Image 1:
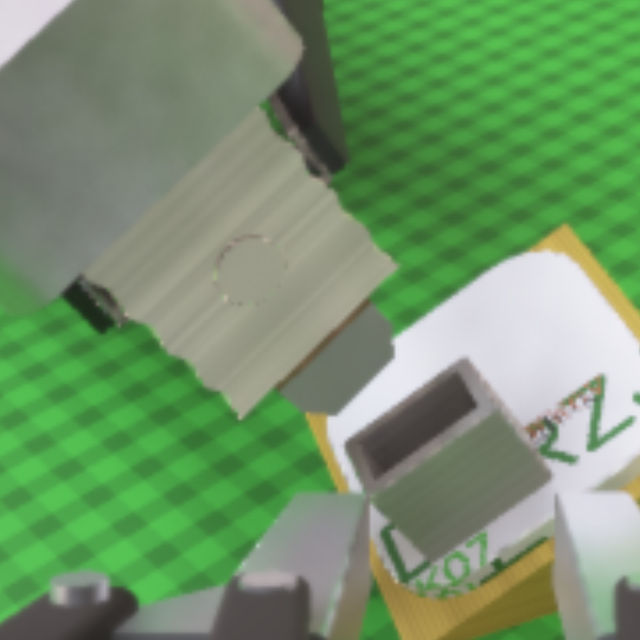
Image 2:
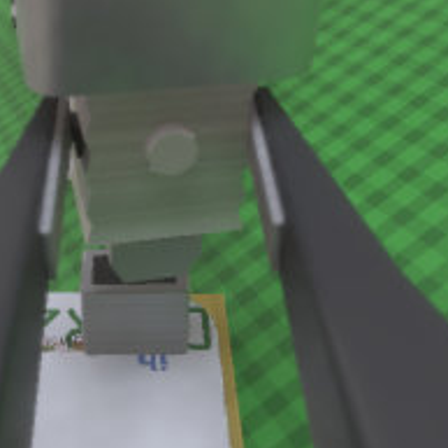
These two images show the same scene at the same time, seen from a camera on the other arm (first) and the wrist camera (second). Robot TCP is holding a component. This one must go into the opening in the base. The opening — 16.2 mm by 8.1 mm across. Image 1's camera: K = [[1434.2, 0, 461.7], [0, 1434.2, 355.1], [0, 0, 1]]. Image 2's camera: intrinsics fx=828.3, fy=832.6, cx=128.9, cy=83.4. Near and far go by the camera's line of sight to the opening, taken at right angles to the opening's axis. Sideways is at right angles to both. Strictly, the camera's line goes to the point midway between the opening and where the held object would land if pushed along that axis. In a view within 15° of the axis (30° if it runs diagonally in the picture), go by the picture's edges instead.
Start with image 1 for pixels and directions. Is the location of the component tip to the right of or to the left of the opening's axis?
Left
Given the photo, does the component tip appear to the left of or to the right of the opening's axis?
Left
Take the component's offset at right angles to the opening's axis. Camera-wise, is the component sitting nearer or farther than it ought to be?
farther
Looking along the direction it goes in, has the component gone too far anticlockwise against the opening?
Yes
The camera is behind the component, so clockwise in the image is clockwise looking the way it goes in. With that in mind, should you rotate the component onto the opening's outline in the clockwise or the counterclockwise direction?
Rotate it in the clockwise direction.
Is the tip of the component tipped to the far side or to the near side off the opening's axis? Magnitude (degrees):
0°
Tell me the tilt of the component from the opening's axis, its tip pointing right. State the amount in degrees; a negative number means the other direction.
2
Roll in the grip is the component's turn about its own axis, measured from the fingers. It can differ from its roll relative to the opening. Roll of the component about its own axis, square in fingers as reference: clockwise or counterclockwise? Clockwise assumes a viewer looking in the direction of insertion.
Counterclockwise
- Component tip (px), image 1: (357, 378)
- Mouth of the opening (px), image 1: (416, 424)
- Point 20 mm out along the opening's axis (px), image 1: (332, 329)
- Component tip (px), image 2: (150, 269)
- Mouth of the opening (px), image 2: (134, 269)
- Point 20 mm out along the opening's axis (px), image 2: (132, 183)
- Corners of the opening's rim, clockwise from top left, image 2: (93, 255), (176, 253), (178, 283), (91, 284)
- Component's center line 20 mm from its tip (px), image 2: (153, 177)
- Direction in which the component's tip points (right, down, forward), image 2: [-0.01, 0.87, 0.49]
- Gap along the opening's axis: 6 mm
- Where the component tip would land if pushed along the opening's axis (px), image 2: (150, 295)
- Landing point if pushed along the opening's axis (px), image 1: (382, 406)
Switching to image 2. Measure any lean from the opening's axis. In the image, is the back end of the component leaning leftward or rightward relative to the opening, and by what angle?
Rightward, 2°
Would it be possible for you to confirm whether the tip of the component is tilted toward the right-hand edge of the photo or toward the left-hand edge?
It is tilted toward the left-hand edge.
